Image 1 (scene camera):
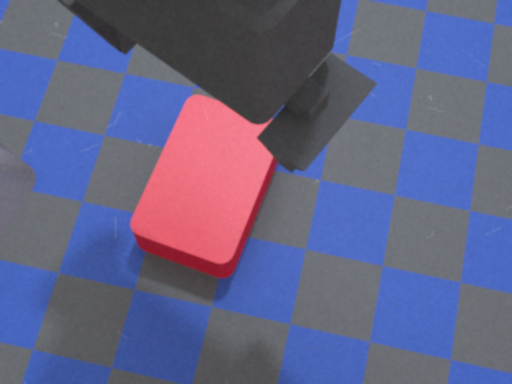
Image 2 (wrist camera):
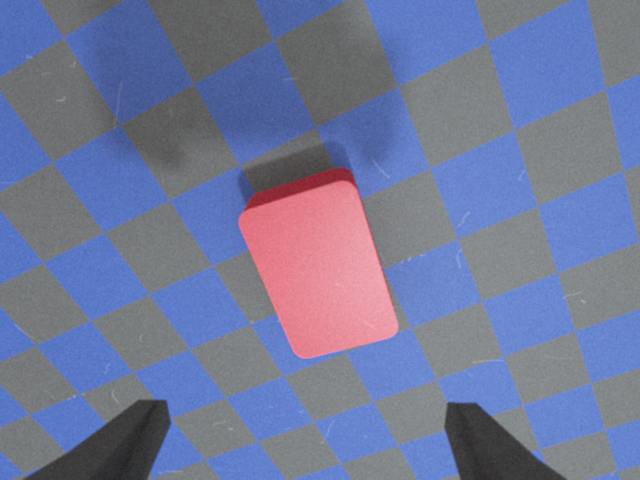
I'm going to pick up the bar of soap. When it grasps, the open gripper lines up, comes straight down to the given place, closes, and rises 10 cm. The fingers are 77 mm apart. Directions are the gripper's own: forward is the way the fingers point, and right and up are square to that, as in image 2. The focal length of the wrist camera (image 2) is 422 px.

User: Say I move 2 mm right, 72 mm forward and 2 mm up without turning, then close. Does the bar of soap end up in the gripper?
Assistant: No.

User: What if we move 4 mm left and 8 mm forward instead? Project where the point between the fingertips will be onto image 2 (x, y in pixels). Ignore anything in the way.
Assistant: (293, 392)

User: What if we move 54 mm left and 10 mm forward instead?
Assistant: (129, 386)
